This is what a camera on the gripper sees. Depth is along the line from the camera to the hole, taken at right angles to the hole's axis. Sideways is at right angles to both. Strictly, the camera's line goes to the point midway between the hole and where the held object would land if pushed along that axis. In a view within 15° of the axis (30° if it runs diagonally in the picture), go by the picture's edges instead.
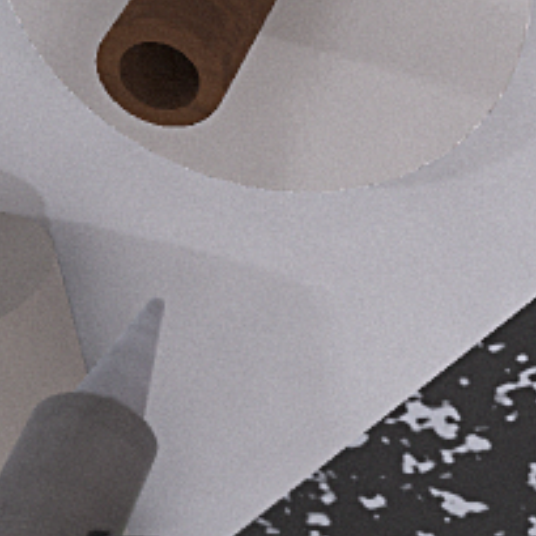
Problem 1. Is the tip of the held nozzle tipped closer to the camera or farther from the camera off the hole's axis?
Closer

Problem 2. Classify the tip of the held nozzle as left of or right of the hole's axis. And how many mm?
12.0 mm right

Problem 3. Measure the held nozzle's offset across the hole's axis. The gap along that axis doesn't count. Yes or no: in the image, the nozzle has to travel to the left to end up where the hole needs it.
Yes

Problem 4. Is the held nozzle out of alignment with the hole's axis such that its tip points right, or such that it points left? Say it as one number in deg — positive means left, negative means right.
1

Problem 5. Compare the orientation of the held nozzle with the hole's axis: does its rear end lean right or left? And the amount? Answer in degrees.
1° right

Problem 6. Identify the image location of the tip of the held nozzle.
[157, 302]

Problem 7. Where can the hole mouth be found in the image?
[159, 76]

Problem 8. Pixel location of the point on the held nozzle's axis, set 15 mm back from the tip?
[102, 417]

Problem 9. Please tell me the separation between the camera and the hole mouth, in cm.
19.0 cm

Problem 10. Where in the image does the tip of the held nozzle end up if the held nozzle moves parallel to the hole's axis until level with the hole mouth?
[266, 86]
